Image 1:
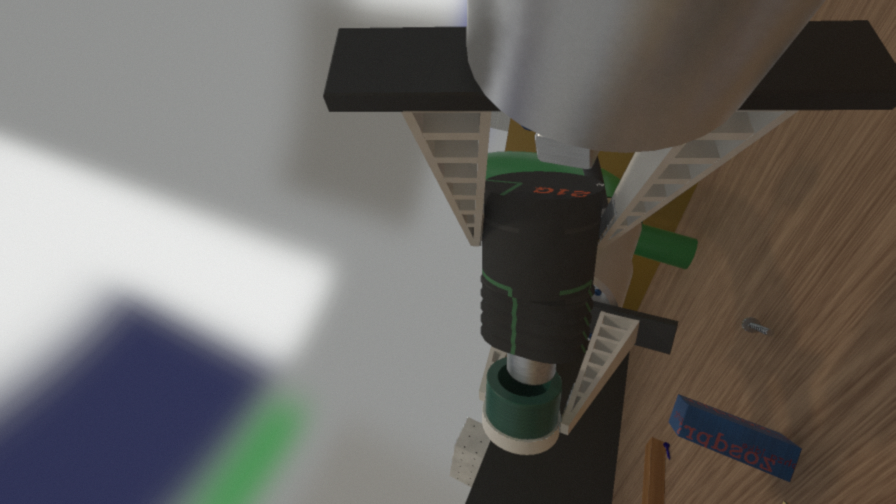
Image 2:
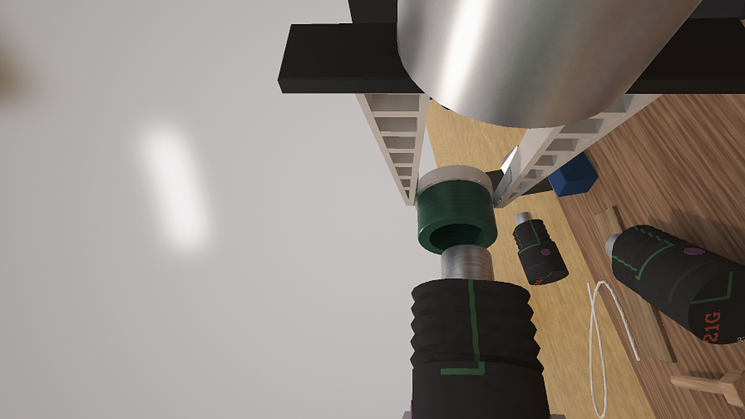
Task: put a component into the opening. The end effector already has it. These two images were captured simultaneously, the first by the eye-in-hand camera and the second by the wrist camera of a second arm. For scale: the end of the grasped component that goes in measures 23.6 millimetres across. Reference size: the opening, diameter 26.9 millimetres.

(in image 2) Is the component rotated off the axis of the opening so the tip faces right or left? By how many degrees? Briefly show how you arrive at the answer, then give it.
Tip at [465, 255]
50 mm back along its center line: [474, 368]
If it were straight, that would be at [478, 368]
The difference has a component of 3.6 px left
At about 2.63 px/mm, that's 3.6 / 2.63 = 1.4 mm
Its rear end leans asin(1.4 / 50) = 2° that way, so its tip points right
Final answer: Right, 2°
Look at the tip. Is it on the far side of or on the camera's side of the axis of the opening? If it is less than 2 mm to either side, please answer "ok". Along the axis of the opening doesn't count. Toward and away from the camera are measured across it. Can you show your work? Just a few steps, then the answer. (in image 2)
Image 2: tip at [465, 255], opening at [456, 238]
Image 1: tip at [530, 369], opening at [523, 378]
Let g be the gap along the axis, d the offset away from image 2's camera, and s the offset to the right in image 2
s ≈ 3.2 mm
In image 2 it looks 8.5 mm out along the axis: 0.86 g + 0.51 d - 0.01 s = 8.5
In image 1 it looks 4.6 mm out along the axis: 0.77 g - 0.63 d - 0.05 s = 4.6
Solving: g = 8.3 mm, d = 2.6 mm
Final answer: Far side
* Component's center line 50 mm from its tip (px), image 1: [535, 279]
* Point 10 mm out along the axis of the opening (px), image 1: [525, 362]
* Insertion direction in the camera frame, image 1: [0.01, 0.92, 0.38]
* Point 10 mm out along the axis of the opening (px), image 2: [458, 256]
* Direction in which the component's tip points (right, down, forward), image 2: [0.09, -0.81, 0.57]
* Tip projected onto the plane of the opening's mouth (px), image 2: [463, 240]
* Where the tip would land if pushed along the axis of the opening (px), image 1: [529, 382]
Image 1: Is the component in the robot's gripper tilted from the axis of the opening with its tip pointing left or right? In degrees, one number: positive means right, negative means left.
2
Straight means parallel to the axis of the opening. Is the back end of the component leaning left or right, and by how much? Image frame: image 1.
Left, 2°
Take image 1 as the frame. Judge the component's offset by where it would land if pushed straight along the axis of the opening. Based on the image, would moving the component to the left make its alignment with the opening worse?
No
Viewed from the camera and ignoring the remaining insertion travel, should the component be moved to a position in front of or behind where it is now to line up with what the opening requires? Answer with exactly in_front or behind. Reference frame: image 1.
behind
